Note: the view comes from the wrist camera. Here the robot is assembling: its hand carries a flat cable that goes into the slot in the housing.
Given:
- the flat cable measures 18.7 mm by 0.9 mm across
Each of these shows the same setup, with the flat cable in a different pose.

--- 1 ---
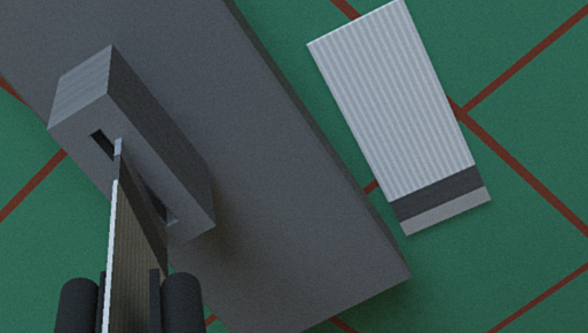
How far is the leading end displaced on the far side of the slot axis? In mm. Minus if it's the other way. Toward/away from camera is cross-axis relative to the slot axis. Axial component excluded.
1.5
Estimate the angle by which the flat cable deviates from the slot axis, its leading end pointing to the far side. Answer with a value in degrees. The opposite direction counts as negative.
0
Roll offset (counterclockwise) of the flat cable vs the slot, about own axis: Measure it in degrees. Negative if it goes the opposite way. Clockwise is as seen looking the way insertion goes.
-14
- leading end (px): (142,188)
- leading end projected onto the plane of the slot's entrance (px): (142,188)

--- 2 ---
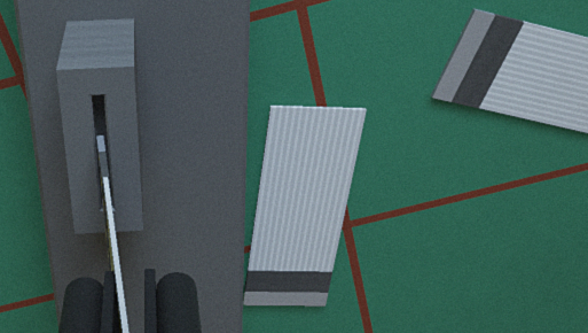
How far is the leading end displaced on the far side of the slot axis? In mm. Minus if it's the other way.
5.8
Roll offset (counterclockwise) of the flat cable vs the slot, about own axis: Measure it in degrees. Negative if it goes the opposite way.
0
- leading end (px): (104,189)
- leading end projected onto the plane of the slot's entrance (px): (104,188)
